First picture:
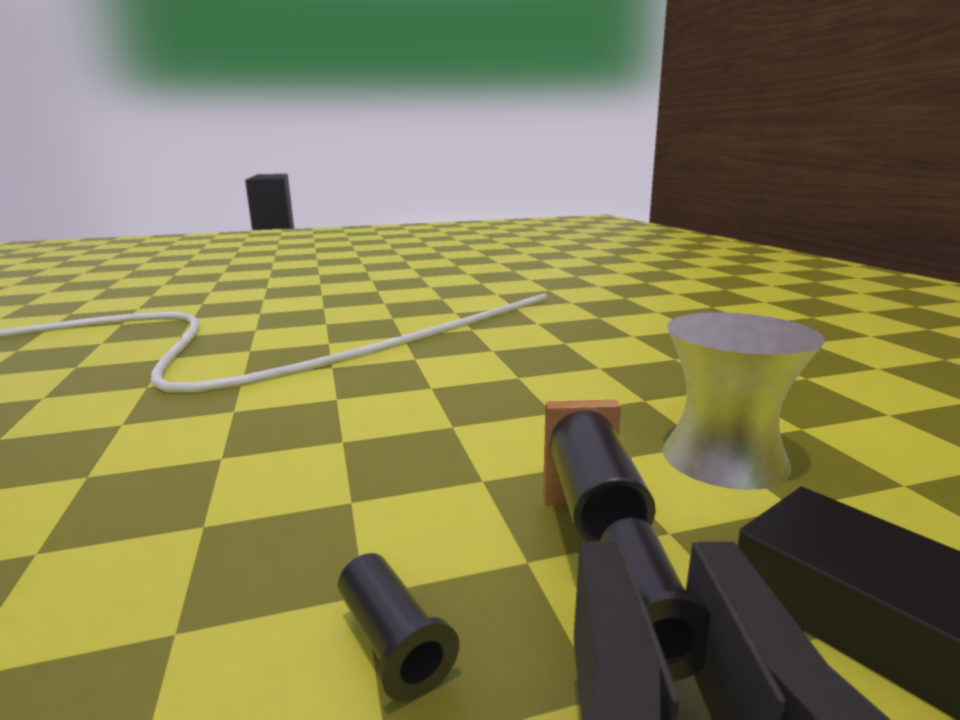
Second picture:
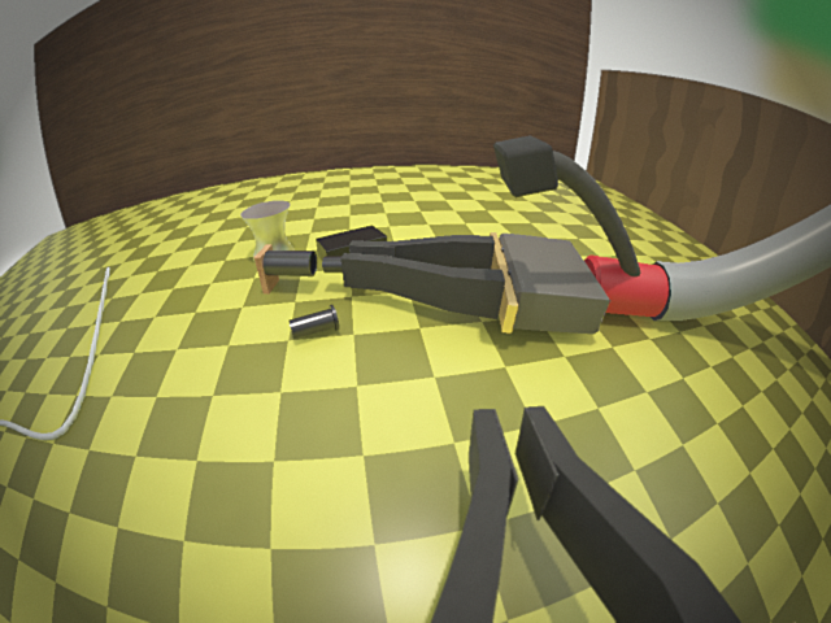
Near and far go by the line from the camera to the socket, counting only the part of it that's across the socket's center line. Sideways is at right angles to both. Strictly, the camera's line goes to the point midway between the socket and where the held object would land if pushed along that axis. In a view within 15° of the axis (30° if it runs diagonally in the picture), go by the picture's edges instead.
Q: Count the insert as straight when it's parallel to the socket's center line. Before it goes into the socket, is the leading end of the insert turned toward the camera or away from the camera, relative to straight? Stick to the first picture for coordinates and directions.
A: away

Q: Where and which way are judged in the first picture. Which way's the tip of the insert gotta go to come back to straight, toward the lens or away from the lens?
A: Toward

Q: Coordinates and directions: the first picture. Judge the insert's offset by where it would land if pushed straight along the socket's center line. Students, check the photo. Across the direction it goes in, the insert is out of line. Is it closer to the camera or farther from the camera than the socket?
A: Farther

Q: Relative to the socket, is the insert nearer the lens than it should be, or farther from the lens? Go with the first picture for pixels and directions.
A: Farther

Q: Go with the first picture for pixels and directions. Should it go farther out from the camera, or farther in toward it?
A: Farther in toward the camera, 1.6 mm.
